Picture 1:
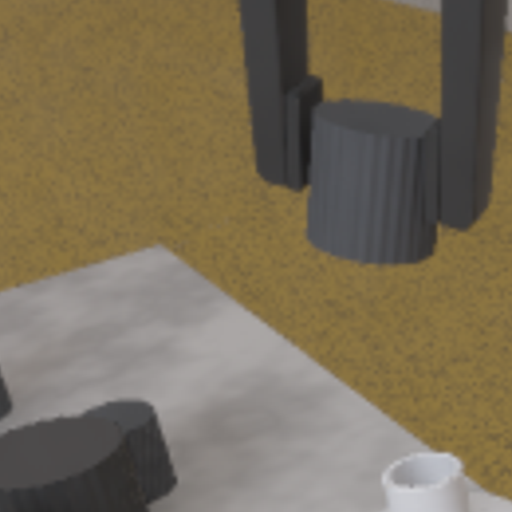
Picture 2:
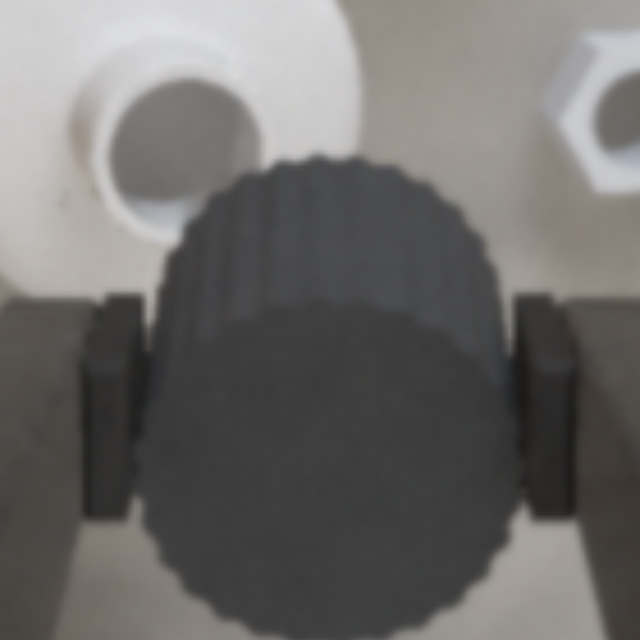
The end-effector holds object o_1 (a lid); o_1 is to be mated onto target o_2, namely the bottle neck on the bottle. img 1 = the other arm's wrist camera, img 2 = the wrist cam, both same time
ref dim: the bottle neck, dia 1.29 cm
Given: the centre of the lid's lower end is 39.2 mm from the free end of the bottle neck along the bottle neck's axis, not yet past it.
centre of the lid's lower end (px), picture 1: (371, 243)
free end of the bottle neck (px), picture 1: (422, 470)
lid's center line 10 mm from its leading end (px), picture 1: (376, 177)
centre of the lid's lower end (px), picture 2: (329, 316)
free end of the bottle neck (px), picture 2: (186, 155)
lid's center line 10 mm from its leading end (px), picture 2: (329, 397)
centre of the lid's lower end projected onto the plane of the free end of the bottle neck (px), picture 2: (188, 156)
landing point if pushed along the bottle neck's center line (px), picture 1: (421, 470)

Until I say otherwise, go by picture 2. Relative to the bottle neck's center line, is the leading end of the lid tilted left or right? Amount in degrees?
14° right

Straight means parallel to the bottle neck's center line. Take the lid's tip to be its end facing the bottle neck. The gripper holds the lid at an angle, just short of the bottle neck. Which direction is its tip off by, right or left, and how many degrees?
Right, 14 degrees

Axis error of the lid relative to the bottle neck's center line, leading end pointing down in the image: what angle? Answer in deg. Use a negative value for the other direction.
-8

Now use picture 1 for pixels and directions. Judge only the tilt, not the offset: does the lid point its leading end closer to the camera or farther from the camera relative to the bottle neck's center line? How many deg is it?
1° closer

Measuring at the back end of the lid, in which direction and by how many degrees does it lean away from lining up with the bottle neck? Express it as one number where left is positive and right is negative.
-16°

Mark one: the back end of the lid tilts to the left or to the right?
right
